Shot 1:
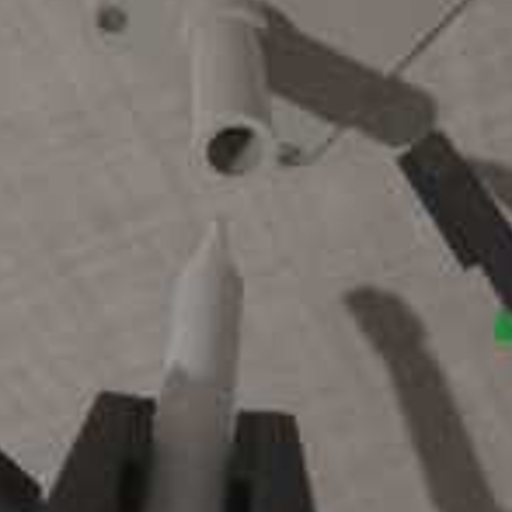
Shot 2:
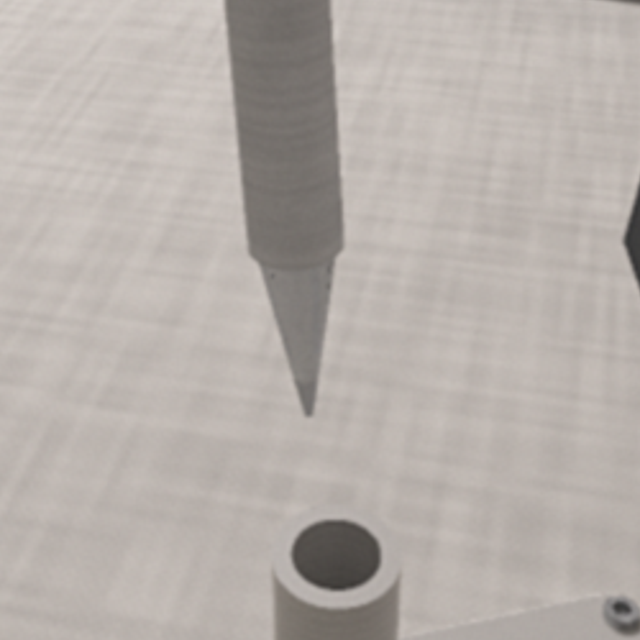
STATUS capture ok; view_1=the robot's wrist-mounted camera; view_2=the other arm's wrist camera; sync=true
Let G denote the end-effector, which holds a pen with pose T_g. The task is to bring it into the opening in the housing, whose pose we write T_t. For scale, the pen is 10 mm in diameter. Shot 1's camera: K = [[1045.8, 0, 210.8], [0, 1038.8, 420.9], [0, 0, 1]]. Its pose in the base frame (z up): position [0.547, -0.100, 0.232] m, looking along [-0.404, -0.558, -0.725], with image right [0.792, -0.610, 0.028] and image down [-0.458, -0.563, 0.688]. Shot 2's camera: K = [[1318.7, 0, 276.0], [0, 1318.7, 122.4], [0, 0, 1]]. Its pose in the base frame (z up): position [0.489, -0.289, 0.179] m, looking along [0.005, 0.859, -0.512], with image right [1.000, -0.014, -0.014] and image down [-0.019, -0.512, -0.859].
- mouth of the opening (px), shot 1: [235, 152]
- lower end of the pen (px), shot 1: [220, 214]
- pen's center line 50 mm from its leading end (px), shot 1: [197, 402]
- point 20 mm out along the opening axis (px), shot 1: [240, 210]
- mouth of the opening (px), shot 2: [336, 554]
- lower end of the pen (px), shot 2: [308, 414]
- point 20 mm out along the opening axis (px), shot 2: [338, 426]
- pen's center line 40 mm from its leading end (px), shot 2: [283, 81]
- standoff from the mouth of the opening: 20.4 mm
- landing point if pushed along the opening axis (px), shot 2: [309, 543]
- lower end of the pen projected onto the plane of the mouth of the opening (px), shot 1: [216, 155]

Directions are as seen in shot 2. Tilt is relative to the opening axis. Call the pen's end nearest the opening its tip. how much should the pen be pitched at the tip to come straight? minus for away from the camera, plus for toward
-5°

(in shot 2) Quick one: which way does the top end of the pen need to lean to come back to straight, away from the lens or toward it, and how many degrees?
Toward the lens, 5°

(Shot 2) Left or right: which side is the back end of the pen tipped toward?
Left

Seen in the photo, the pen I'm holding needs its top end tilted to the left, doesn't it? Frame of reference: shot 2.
No

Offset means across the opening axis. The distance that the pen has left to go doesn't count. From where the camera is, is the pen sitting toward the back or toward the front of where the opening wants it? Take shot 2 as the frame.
back

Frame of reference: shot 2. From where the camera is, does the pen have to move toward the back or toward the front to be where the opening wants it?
front
